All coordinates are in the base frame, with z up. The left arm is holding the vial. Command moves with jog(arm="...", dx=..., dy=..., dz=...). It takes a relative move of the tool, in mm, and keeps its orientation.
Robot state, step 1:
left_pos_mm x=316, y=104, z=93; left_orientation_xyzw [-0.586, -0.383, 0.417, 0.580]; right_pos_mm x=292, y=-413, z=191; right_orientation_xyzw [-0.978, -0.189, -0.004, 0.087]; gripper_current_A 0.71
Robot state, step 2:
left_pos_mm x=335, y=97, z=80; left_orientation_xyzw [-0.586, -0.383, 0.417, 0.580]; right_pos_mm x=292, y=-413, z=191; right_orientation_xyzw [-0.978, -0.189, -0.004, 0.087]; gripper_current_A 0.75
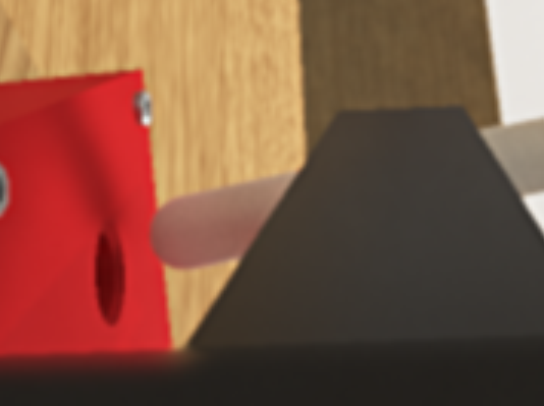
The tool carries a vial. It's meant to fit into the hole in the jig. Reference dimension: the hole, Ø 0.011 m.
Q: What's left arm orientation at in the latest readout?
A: [-0.586, -0.383, 0.417, 0.580]
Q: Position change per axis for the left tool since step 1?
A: x=19, y=-7, z=-13
